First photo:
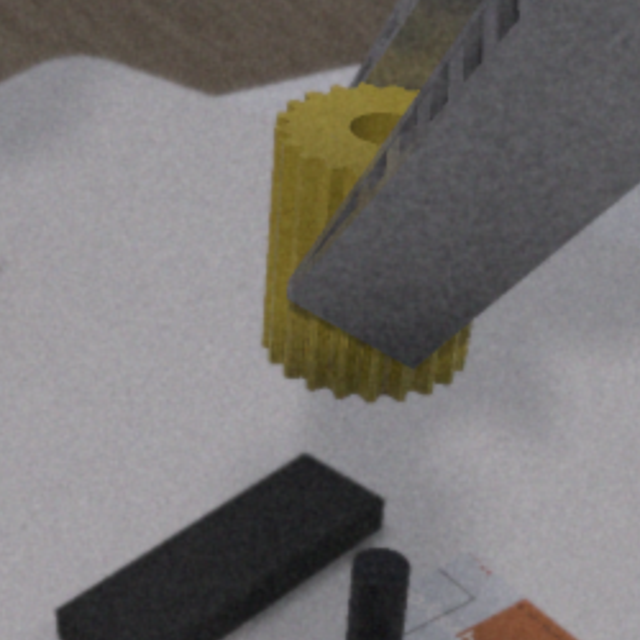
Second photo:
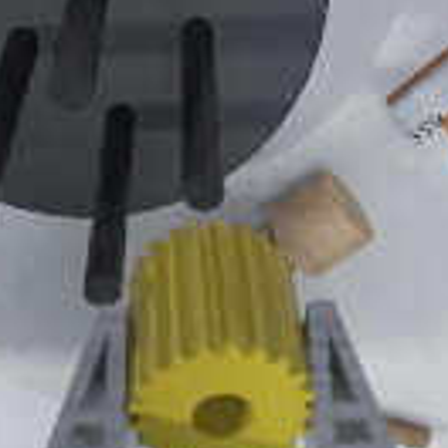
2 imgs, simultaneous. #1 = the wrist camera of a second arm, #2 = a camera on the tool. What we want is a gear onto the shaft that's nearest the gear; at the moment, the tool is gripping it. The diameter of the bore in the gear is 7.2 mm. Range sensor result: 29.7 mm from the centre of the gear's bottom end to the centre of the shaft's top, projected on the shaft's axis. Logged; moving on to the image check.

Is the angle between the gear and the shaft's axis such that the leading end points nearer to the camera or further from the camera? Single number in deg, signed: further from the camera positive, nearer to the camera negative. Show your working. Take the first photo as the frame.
Leading end at (364, 345)
20 mm back along its center line: (383, 167)
If it were straight, that would be at (378, 169)
The difference has a component of 3.0 px further from the camera
At about 4.95 px/mm, that's 3.0 / 4.95 = 0.6 mm
Its tail end leans asin(0.6 / 20) = 2° that way, so its leading end points nearer to the camera
=> -2
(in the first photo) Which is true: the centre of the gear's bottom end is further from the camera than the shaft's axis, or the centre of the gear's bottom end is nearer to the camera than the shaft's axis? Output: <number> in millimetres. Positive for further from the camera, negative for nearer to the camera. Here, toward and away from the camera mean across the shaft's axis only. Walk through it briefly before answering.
The first photo: leading end at (364, 345), shaft at (381, 566)
The second photo: leading end at (210, 285), shaft at (203, 193)
Let g be the gap along the axis, d the offset away from the first photo's camera, and s the offset to the right in the first photo
s ≈ -3.9 mm
In the first photo it looks 22.6 mm out along the axis: 0.75 g + 0.66 d + 0.01 s = 22.6
In the second photo it looks 0.4 mm across the axis (right is positive): 1.0 d - 0.02 s = 0.4
Solving: g = 29.9 mm, d = 0.3 mm
=> 0.3
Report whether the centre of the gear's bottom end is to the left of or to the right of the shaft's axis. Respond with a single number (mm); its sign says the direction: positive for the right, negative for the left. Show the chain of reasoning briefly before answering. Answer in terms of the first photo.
Leading end at (364, 345), shaft at (381, 566)
Gap along the axis ≈ 29.7 mm
Pushed straight on, it lands at (347, 561)
Its miss has a component of 34.2 px to the left
Scale that way ≈ 8.73 px/mm
Offset = 34.2 / 8.73 = 3.9 mm
=> -3.9
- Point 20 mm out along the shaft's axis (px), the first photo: (394, 426)
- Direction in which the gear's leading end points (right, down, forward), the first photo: [-0.04, 0.78, 0.63]
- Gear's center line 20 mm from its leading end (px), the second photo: (220, 391)
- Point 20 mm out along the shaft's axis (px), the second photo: (206, 266)
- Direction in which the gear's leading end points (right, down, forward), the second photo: [-0.07, -0.68, 0.73]
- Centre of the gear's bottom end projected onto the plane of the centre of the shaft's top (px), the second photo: (205, 171)
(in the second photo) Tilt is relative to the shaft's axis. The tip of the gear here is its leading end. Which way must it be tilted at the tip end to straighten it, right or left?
right
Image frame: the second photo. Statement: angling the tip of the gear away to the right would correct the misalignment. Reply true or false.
true
